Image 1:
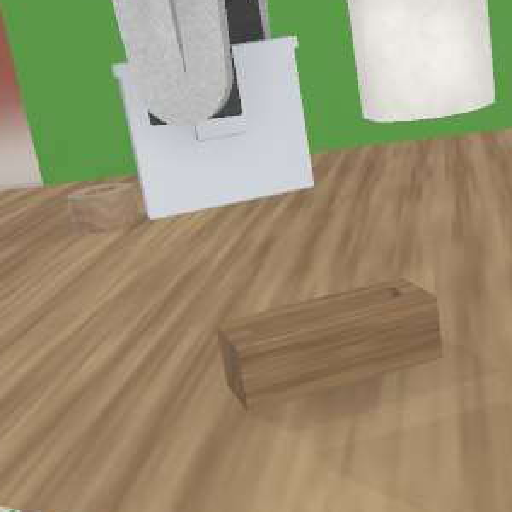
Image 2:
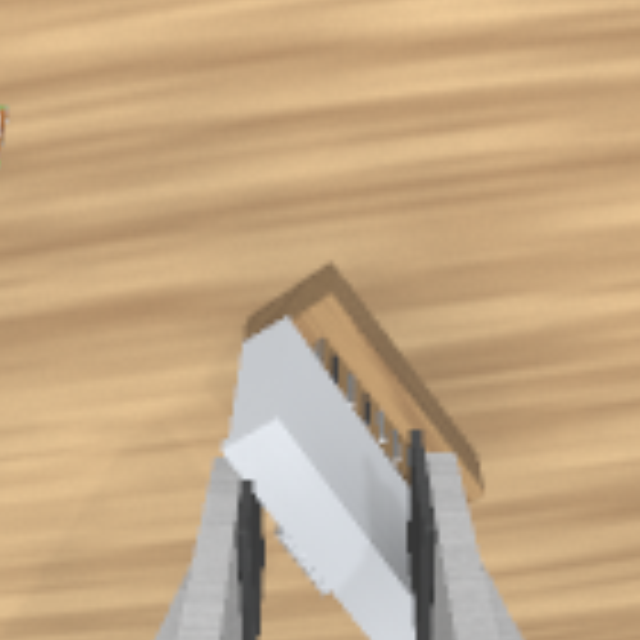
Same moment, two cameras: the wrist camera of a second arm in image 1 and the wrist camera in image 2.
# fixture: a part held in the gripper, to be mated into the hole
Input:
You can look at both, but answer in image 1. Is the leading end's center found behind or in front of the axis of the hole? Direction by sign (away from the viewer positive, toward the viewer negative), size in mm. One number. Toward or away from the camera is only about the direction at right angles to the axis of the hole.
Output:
0.0
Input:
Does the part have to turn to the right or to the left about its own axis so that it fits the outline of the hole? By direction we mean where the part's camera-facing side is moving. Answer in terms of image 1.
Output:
right
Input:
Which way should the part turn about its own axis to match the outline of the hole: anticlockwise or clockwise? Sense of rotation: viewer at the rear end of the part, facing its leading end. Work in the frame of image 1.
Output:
anticlockwise
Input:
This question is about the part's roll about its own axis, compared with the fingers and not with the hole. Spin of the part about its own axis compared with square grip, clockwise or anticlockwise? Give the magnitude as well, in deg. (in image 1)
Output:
anticlockwise, 32 deg
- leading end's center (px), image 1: (230, 200)
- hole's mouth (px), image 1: (324, 309)
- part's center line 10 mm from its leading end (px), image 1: (221, 149)
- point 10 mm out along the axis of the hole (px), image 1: (317, 262)
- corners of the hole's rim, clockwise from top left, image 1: (244, 324), (390, 286), (404, 294), (253, 334)
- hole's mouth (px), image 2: (367, 427)
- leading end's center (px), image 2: (334, 424)
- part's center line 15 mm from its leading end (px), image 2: (335, 484)
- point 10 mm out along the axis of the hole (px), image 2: (369, 459)
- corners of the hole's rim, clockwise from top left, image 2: (286, 361), (323, 336), (444, 489), (408, 511)
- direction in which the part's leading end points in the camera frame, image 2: [-0.03, -0.43, 0.90]
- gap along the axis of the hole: 25.3 mm
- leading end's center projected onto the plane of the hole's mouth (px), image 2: (333, 344)
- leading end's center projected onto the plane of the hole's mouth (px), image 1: (252, 321)
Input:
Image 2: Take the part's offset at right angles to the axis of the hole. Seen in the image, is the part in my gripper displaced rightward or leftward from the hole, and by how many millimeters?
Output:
Leftward, 4.6 mm
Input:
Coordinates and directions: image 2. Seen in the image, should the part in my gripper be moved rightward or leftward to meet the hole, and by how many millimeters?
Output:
Rightward, 4.6 mm
